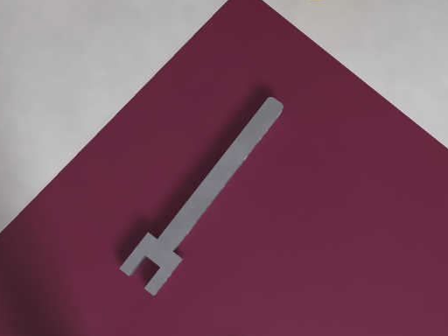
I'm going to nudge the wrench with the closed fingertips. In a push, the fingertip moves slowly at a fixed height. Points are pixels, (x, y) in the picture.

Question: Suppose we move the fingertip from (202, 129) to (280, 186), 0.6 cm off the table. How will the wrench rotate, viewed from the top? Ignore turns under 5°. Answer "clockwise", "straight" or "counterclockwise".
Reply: clockwise

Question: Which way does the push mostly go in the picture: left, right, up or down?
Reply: right
